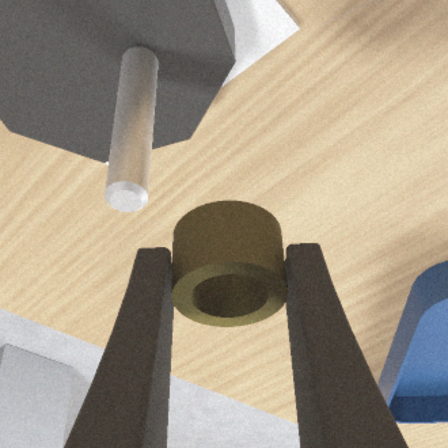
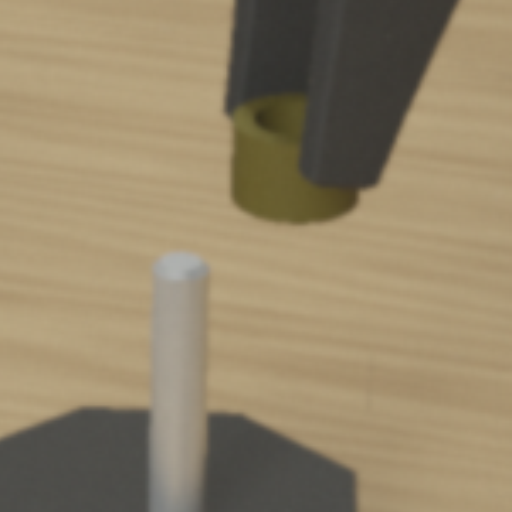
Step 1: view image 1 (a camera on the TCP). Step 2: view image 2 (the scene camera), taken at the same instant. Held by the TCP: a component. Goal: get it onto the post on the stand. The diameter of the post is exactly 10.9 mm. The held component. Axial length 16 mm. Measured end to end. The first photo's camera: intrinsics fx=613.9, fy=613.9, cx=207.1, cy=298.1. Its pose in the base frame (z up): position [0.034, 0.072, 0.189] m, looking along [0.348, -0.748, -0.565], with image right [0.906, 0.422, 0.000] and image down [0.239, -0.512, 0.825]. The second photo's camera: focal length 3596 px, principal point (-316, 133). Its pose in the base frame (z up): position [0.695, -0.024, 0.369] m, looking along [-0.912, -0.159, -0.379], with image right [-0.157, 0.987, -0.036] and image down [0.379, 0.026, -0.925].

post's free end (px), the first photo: (125, 201)
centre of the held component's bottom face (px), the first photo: (227, 236)
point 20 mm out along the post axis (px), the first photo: (119, 264)
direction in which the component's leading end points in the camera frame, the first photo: [-0.02, -0.83, 0.56]
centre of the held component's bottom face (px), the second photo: (294, 198)
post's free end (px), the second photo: (181, 261)
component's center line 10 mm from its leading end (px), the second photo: (296, 148)
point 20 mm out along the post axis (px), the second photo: (182, 164)
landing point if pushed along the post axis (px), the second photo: (291, 303)
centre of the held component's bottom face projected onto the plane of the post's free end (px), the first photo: (225, 167)
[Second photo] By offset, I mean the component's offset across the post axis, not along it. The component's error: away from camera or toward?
Toward the camera.
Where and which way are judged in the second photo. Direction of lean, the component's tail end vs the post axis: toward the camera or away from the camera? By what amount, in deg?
toward, 1.2°
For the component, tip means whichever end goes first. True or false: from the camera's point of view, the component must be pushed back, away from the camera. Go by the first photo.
True
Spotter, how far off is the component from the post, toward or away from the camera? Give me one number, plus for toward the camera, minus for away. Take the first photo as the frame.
+13.4 mm
